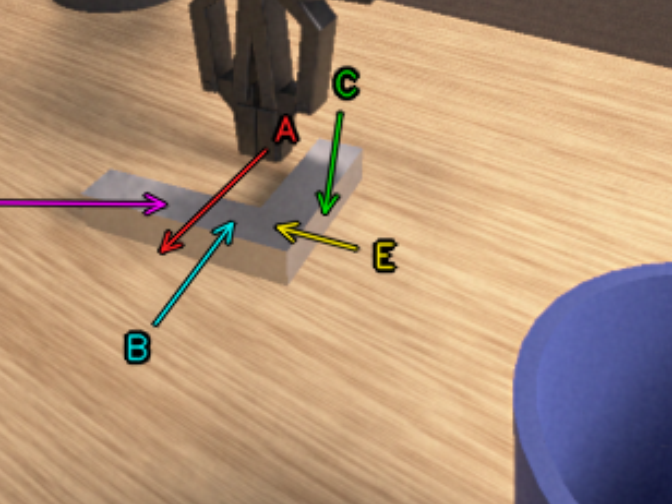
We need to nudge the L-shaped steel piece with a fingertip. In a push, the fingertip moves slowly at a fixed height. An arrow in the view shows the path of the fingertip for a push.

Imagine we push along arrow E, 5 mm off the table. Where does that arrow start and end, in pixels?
From (356, 248) to (278, 227)

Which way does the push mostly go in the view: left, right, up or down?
left

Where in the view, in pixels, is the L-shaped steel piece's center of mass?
(241, 211)

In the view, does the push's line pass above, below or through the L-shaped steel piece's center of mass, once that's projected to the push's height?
Through it

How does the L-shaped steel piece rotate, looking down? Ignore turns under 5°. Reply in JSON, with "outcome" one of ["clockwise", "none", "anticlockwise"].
{"outcome": "none"}
